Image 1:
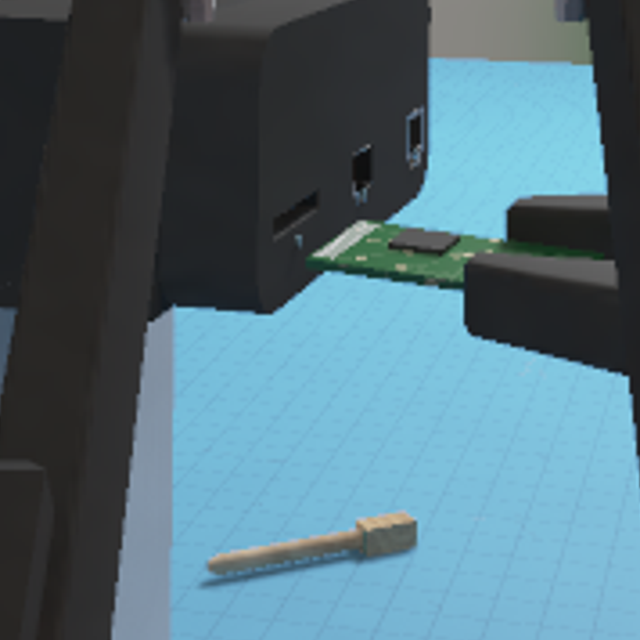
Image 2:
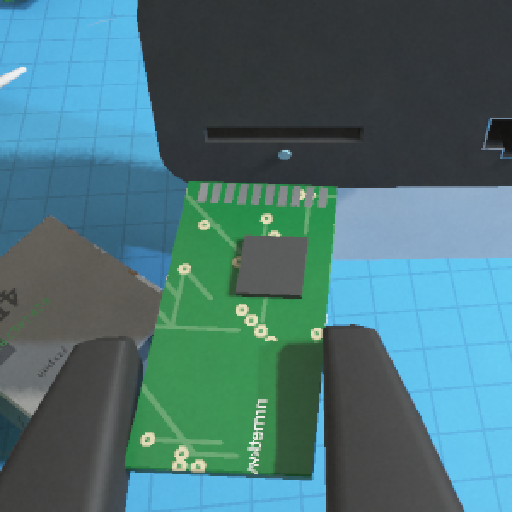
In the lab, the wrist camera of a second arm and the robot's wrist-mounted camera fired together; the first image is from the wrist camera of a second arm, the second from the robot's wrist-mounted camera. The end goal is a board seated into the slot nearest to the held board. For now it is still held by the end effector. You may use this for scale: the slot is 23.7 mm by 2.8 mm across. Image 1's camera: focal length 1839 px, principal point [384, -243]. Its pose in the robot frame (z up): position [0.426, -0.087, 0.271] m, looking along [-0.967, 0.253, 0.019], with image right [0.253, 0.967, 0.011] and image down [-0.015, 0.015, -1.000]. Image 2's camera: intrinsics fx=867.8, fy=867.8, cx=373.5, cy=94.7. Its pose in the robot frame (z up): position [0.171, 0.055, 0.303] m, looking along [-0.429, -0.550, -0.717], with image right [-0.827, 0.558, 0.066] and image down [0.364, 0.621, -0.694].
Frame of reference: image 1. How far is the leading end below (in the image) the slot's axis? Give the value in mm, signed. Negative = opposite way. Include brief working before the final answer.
Leading end at [333, 243], slot at [297, 213]
Gap along the axis ≈ 7.2 mm
Pushed straight in, it lands at [291, 239]
Its miss has a component of 26.2 px toward the bottom of the picture
Scale that way ≈ 6.3 px/mm
Offset = 26.2 / 6.3 = 4.2 mm
=> 4.2
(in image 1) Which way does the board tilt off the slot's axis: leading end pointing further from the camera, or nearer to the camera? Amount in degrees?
further, 5°
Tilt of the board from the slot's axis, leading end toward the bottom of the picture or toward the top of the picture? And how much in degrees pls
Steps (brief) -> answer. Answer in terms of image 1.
Leading end at [333, 243]
20 mm back along its center line: [449, 259]
If it were straight, that would be at [452, 252]
The difference has a component of 7.2 px toward the bottom of the picture
At about 6.53 px/mm, that's 7.2 / 6.53 = 1.1 mm
Its tail end leans asin(1.1 / 20) = 3° that way, so its leading end points toward the top of the picture
=> up, 3°
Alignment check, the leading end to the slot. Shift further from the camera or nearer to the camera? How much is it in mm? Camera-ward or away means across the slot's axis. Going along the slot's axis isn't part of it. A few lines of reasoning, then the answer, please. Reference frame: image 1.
Image 1: leading end at [333, 243], slot at [297, 213]
Image 2: leading end at [263, 186], slot at [284, 134]
Let g be the gap along the axis, d the offset away from image 1's camera, and s the offset downward in image 1
s ≈ 4.2 mm
In image 1 it looks 6.2 mm out along the axis: 0.95 g + 0.31 d = 6.2
In image 2 it looks -3.1 mm across the axis (right is positive): 0.97 d - 0.22 s = -3.1
Solving: g = 7.3 mm, d = -2.2 mm
=> further, 2.2 mm
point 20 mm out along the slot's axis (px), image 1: [414, 222]
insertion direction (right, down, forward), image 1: [-0.96, -0.01, 0.27]
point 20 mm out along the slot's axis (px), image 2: [283, 242]
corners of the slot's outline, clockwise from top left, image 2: [206, 129], [361, 128], [360, 140], [207, 141]
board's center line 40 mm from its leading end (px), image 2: [221, 453]
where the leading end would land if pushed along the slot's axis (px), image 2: [264, 149]
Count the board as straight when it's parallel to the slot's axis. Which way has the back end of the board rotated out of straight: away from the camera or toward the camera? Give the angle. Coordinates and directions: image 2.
Away from the camera, 2°
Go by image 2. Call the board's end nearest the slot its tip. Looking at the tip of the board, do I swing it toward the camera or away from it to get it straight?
Away
